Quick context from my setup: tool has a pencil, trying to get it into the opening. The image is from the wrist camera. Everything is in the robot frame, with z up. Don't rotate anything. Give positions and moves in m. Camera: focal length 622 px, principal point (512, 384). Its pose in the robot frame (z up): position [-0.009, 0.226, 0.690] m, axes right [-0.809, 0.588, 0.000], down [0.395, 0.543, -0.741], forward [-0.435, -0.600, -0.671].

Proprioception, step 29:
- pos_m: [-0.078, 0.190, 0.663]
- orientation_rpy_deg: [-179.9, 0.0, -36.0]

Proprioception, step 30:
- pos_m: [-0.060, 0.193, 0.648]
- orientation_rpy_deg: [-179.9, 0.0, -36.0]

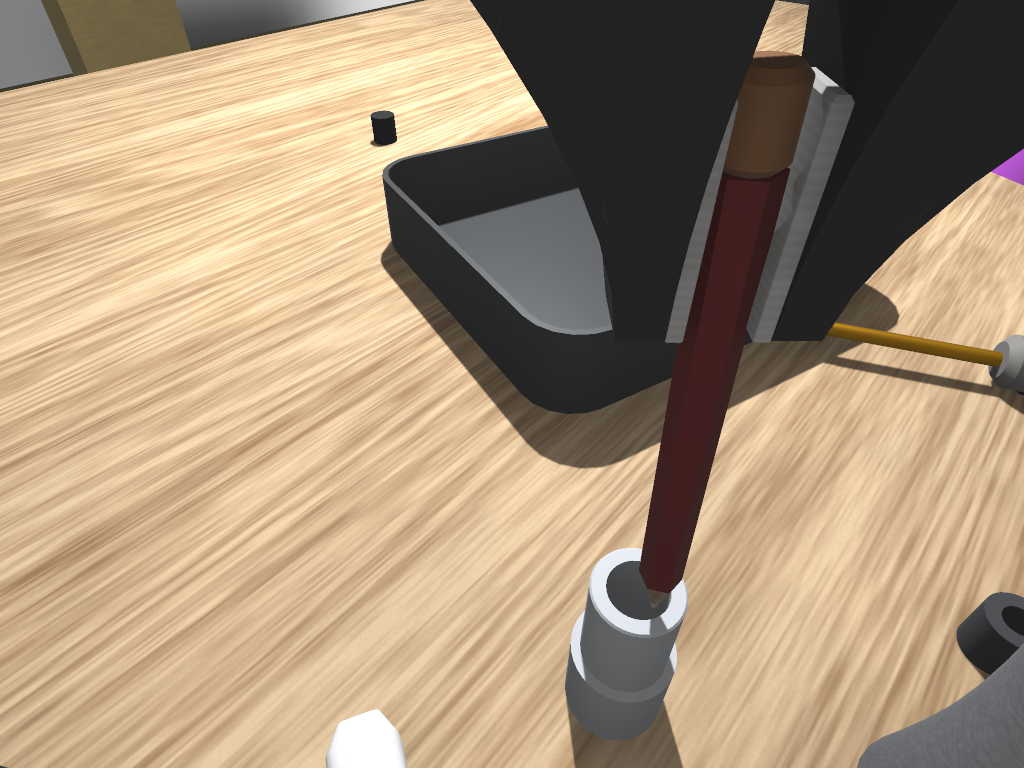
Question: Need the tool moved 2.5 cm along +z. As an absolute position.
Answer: [-0.060, 0.193, 0.673]
